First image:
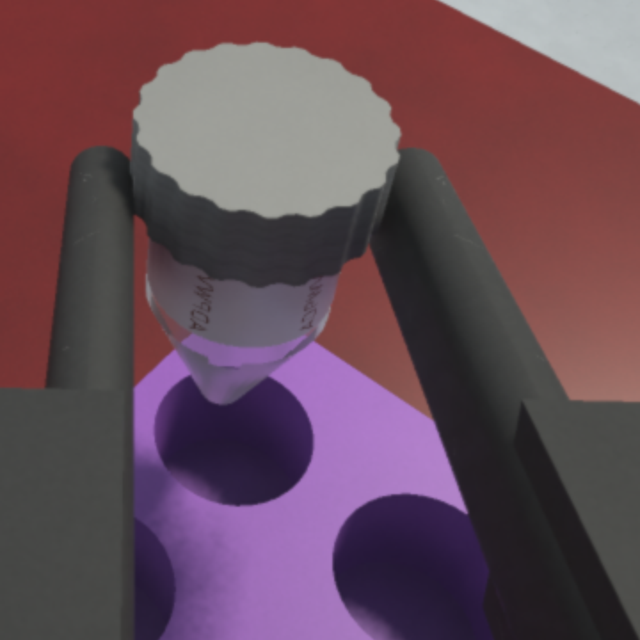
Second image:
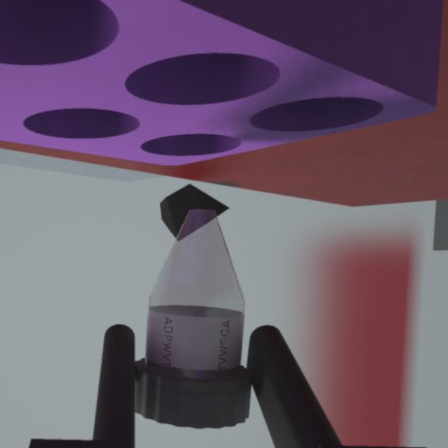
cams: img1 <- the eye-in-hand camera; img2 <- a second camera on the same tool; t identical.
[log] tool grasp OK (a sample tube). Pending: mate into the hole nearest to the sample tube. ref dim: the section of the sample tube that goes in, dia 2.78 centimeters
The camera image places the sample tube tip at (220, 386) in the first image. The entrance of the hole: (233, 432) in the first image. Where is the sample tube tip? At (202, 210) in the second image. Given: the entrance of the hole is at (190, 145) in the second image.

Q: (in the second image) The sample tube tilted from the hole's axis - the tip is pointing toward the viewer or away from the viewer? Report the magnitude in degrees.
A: toward, 2°
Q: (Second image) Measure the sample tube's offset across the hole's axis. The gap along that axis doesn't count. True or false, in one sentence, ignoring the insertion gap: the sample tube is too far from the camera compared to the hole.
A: False, it is not too far from the camera.
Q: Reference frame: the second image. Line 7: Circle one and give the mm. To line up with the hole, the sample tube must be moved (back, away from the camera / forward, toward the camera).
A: Back, away from the camera, 2.1 mm
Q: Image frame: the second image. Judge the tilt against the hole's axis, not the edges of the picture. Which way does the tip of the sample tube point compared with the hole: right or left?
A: Right
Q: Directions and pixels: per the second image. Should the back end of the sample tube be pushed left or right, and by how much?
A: Right, 3°
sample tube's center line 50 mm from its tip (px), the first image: (257, 169)
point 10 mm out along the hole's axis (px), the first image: (237, 402)
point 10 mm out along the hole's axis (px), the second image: (189, 181)
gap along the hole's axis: 1.83 cm
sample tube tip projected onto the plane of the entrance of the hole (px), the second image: (203, 143)
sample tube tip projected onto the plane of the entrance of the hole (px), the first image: (214, 444)
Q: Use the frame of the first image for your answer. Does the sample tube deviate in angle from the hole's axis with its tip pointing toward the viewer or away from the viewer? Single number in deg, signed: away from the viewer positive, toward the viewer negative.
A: -3
